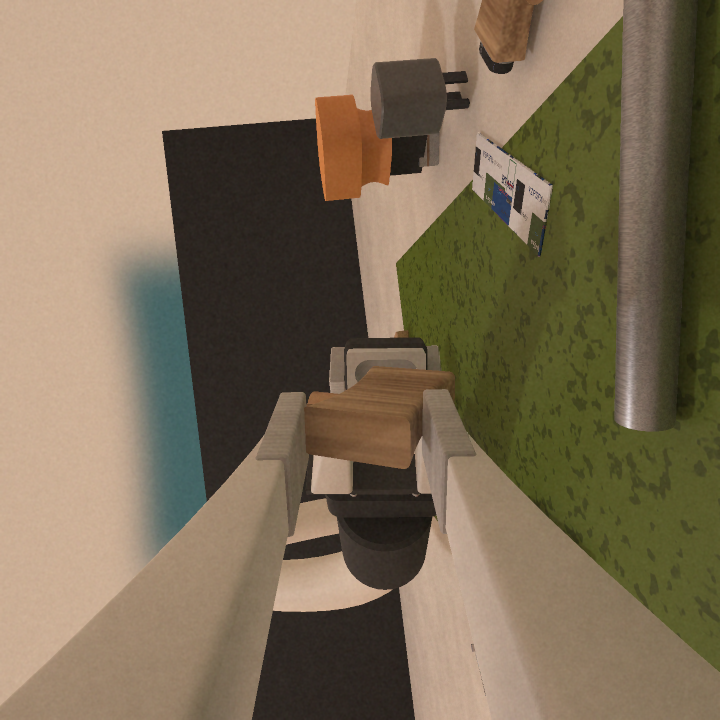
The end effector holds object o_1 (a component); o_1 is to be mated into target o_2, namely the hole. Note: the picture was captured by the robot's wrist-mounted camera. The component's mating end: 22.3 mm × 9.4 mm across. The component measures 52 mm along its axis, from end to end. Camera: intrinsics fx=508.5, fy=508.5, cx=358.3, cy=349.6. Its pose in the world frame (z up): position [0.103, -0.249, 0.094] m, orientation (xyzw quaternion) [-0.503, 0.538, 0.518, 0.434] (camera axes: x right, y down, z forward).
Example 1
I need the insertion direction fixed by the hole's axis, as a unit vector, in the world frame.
[0.13, 0.98, -0.14]
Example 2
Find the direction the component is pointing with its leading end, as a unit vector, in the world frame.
[0.10, 0.87, -0.49]
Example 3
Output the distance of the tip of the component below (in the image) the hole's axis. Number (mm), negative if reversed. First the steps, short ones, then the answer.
Leading end at [416, 382], hole at [386, 373]
Gap along the axis ≈ 22.4 mm
Pushed straight in, it lands at [412, 367]
Its miss has a component of 6.2 px toward the top of the picture
Scale that way ≈ 2.58 px/mm
Offset = 6.2 / 2.58 = 2.4 mm
=> -2.4
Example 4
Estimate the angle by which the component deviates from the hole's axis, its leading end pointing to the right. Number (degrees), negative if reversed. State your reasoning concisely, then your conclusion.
Leading end at [416, 382]
50 mm back along its center line: [357, 433]
If it were straight, that would be at [434, 435]
The difference has a component of 76.0 px to the left
At about 4.15 px/mm, that's 76.0 / 4.15 = 18.3 mm
Its tail end leans asin(18.3 / 50) = 21° that way, so its leading end points to the right
=> 21
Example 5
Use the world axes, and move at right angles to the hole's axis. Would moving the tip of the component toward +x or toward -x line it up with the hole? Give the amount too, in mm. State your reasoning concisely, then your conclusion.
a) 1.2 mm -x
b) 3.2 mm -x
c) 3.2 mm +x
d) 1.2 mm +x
Move to the right ≈ -9.7 mm, along [-0.12, -0.12, -0.99]
Move toward the bottom of the picture ≈ 2.4 mm, along [-0.98, 0.15, 0.10]
x: -9.7 × -0.12 + 2.4 × -0.98 = -1.2 mm
=> a
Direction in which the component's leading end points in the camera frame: [0.39, -0.19, 0.90]
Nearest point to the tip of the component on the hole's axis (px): [387, 389]
